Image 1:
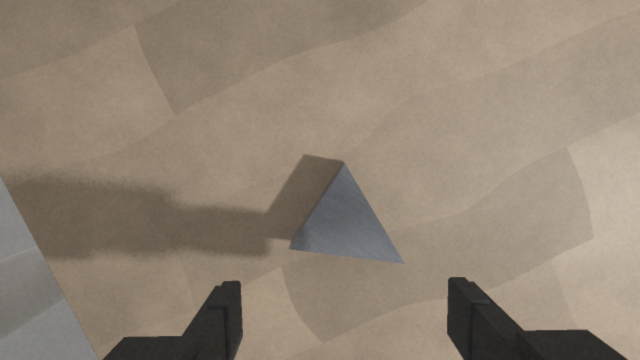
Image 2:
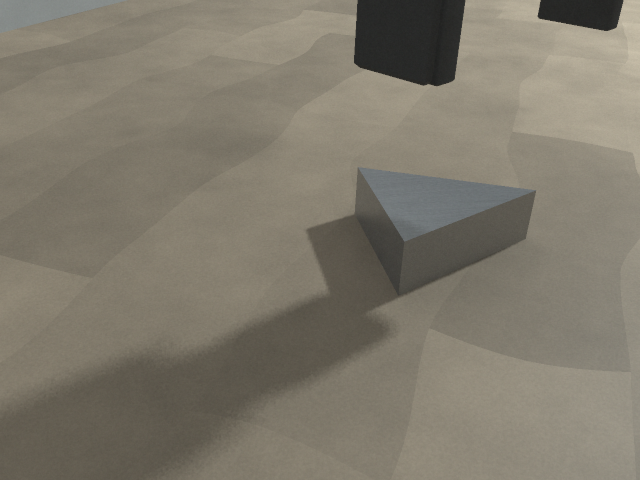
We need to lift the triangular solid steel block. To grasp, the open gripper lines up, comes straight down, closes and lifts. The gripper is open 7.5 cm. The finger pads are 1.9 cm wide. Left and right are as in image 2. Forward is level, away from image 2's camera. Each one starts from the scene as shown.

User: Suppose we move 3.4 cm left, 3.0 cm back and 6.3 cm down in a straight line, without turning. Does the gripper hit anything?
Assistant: Yes

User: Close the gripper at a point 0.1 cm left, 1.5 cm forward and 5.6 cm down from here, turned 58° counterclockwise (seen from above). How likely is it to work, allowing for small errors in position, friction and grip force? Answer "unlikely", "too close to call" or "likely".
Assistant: too close to call

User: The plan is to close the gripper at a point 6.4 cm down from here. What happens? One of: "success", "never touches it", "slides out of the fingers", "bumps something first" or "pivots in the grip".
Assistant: success

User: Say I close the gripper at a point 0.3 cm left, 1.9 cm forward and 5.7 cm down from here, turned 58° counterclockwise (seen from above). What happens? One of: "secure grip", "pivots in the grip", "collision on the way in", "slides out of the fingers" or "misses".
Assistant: secure grip

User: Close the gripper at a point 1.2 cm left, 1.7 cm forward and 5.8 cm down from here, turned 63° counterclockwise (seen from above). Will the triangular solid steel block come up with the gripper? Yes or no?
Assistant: Yes

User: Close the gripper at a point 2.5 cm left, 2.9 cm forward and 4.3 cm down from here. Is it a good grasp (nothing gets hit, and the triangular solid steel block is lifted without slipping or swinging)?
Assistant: No.

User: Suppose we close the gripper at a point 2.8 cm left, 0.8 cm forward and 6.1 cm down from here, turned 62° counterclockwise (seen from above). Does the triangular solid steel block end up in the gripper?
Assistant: Yes.

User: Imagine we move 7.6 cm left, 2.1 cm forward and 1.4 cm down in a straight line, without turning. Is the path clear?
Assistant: Yes.

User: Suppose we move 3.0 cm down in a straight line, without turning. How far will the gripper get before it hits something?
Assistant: All the way

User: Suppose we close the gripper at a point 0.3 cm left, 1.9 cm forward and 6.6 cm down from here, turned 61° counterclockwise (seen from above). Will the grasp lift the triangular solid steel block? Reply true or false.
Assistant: true

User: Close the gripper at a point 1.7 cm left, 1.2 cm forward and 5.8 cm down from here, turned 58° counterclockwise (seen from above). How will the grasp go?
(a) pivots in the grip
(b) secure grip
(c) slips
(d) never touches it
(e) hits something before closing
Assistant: b
